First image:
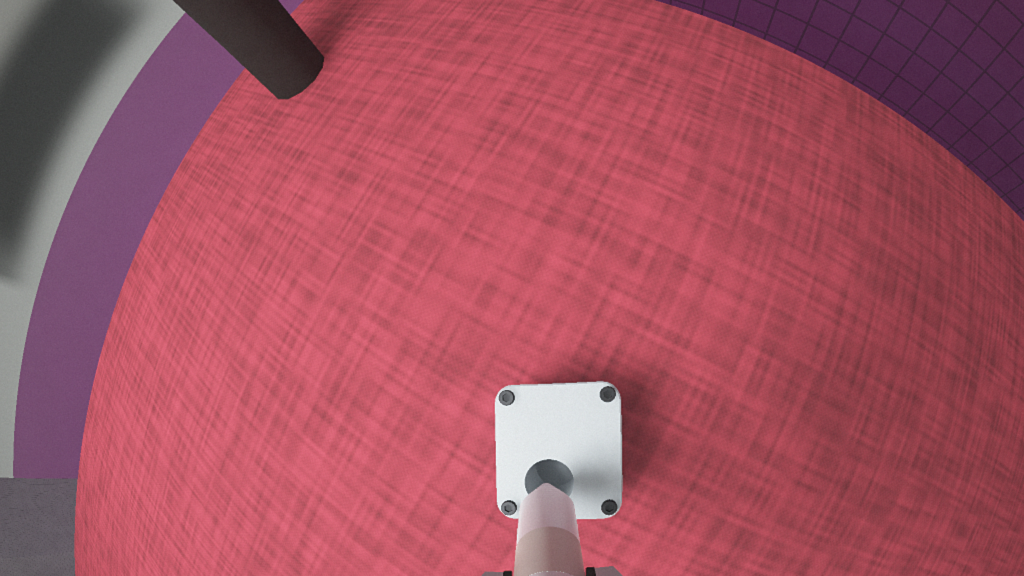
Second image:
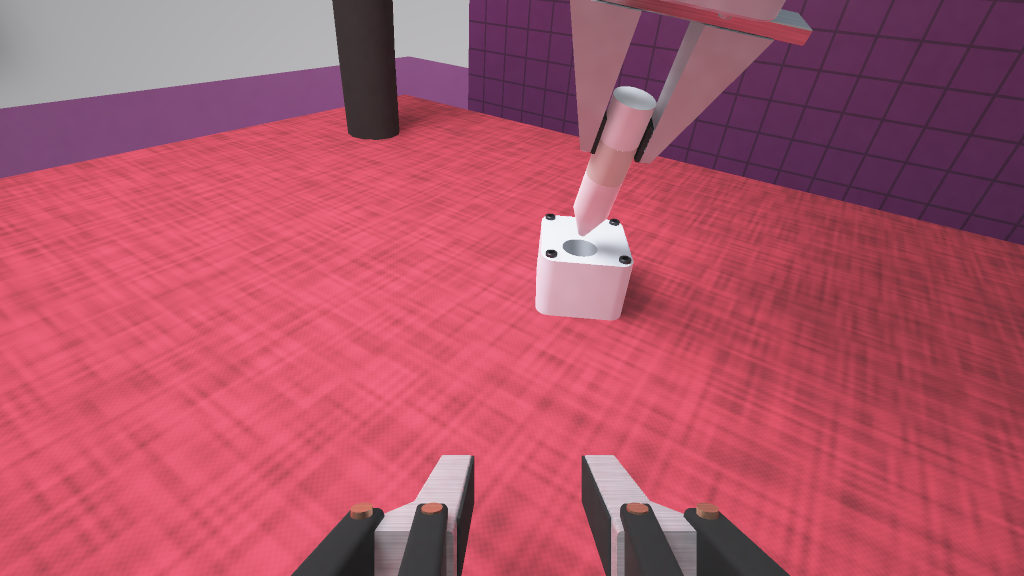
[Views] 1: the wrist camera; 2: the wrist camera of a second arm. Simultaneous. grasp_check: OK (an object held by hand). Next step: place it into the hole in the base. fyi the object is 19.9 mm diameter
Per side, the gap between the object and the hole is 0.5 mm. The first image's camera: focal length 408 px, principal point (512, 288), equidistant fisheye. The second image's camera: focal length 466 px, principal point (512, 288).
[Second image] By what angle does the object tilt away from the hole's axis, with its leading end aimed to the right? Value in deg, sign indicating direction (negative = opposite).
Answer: -9
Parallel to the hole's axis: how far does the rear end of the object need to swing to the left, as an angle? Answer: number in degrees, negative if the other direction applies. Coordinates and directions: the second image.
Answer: 9
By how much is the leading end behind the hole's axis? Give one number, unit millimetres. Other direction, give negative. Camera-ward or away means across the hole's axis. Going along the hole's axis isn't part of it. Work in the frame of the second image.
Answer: -0.1
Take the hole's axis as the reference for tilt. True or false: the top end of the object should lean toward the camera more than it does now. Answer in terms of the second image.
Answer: False
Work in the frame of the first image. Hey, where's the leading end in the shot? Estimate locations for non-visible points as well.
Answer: (546, 488)
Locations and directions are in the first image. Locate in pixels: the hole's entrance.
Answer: (549, 482)
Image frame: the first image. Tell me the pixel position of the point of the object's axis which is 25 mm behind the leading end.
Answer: (547, 522)
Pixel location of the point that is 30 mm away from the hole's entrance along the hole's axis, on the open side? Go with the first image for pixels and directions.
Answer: (540, 501)
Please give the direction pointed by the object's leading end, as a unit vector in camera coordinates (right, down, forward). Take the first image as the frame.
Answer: [0.06, -0.02, 1.00]
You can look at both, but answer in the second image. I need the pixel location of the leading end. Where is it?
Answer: (581, 233)
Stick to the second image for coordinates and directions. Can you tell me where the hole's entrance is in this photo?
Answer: (579, 247)
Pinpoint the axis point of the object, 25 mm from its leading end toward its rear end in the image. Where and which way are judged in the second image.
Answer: (594, 200)
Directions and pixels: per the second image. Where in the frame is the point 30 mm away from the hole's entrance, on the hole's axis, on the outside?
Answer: (587, 201)
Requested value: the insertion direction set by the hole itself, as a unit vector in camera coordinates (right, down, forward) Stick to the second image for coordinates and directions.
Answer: [-0.06, 0.82, 0.56]
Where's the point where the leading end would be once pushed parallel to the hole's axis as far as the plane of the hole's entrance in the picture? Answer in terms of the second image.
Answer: (579, 247)
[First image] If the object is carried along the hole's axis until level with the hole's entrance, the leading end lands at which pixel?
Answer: (548, 482)
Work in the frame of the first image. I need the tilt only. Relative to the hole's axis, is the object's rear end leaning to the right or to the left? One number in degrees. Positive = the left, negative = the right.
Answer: -7
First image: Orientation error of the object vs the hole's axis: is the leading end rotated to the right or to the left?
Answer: Left
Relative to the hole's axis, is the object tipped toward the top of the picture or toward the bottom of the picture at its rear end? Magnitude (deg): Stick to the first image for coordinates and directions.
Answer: Down, 15°
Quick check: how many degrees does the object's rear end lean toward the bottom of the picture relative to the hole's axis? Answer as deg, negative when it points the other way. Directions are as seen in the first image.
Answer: 15
